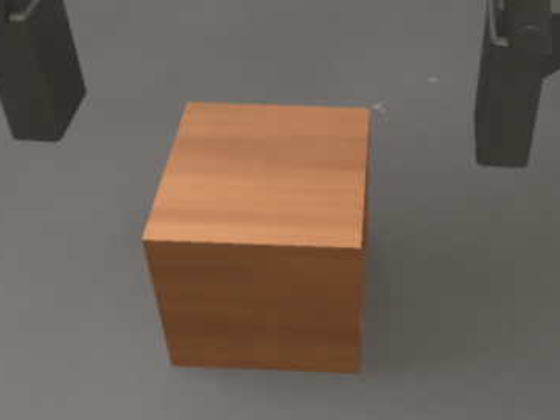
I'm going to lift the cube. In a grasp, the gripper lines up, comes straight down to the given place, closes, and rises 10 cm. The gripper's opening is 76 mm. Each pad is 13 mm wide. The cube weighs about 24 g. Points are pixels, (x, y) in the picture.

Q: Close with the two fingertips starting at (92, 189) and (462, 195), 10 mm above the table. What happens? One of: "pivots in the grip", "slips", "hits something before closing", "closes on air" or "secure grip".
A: secure grip
